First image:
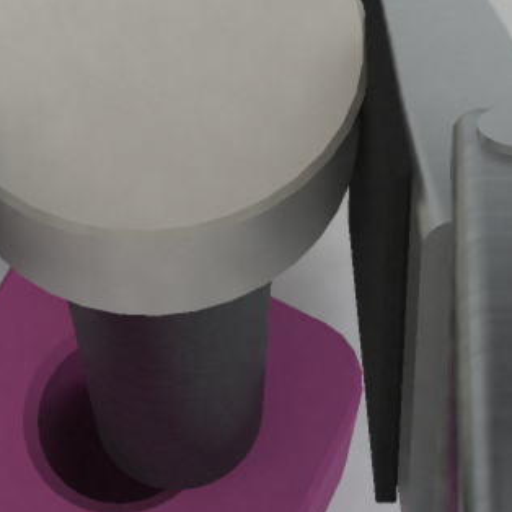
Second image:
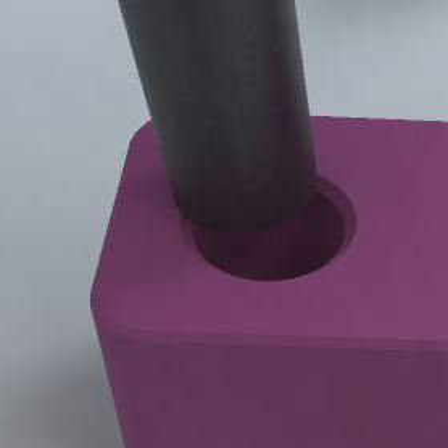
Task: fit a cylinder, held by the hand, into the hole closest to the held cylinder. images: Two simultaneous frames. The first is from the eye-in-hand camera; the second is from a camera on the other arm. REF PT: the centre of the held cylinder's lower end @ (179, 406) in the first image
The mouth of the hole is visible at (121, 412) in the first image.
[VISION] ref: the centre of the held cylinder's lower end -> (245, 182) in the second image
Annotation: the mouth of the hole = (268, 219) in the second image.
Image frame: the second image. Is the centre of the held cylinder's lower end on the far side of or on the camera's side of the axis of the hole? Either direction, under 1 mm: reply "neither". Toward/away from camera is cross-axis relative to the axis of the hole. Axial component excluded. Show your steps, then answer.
The second image: tip at (245, 182), hole at (268, 219)
The first image: tip at (179, 406), hole at (121, 412)
Let g be the gap along the axis, d the offset away from the second image's camera, and s the offset to the right in the second image
s ≈ -2.5 mm
In the second image it looks 4.4 mm out along the axis: 0.76 g + 0.65 d + 0.01 s = 4.4
In the first image it looks -1.8 mm out along the axis: 0.25 g - 0.69 d - 0.68 s = -1.8
Solving: g = 1.1 mm, d = 5.5 mm
Answer: far side
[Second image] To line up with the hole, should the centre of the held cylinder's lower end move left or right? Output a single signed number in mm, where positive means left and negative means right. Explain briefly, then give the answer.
Tip at (245, 182), hole at (268, 219)
Gap along the axis ≈ 1.1 mm
Pushed straight in, it lands at (245, 190)
Its miss has a component of 21.4 px left
Scale that way ≈ 8.49 px/mm
Offset = 21.4 / 8.49 = 2.5 mm
Answer: -2.5
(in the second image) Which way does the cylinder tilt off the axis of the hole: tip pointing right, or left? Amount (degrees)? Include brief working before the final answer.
Tip at (245, 182)
20 mm back along its center line: (214, 32)
If it were straight, that would be at (235, 29)
The difference has a component of 20.8 px left
At about 9.72 px/mm, that's 20.8 / 9.72 = 2.1 mm
Its tail end leans asin(2.1 / 20) = 6° that way, so its tip points right
Answer: right, 6°
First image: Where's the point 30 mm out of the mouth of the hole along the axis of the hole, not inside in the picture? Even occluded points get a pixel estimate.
(87, 328)
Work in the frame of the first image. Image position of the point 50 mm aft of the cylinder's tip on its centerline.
(159, 170)
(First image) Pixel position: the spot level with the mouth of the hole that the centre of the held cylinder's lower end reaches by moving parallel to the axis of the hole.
(180, 408)
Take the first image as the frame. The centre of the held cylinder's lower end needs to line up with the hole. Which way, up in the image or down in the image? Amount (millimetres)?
down, 0.4 mm
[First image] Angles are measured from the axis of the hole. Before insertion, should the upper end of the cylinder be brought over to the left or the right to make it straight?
left
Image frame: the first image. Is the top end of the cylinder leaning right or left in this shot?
Right.
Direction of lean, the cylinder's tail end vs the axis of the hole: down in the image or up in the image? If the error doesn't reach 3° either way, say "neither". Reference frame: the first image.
up
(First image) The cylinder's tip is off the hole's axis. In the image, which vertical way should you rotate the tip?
Up
